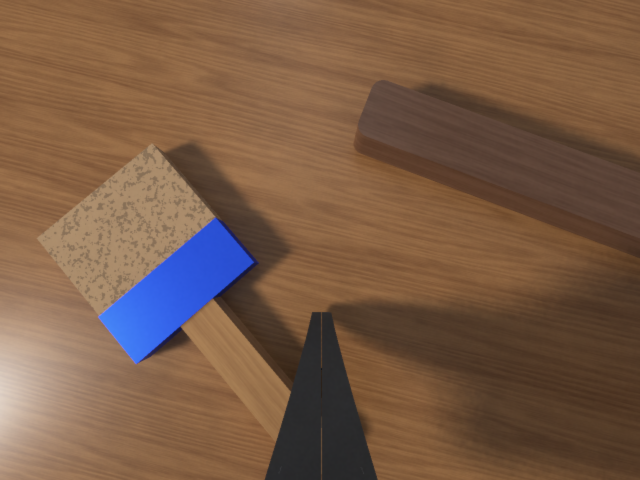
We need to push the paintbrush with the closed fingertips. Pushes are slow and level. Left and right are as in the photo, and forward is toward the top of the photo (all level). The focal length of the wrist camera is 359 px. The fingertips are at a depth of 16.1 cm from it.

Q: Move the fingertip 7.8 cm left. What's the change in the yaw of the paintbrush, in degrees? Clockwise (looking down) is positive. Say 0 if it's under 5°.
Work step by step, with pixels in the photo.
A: The push goes from (321, 314) to (147, 314).
In the photo, it goes mostly left.
The center of mass is at (185, 292).
The push's line passes below the center of mass.
Pushing left, below the center of mass, turns it clockwise.
Answer: 37
